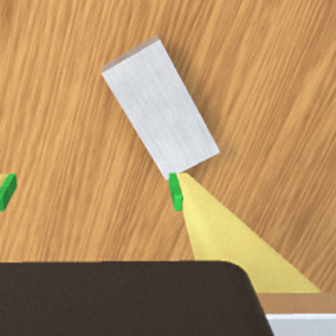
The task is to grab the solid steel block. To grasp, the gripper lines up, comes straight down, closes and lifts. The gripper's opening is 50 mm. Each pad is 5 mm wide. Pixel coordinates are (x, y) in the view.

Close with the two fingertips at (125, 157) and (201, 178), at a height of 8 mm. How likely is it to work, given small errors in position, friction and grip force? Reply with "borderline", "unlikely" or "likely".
unlikely
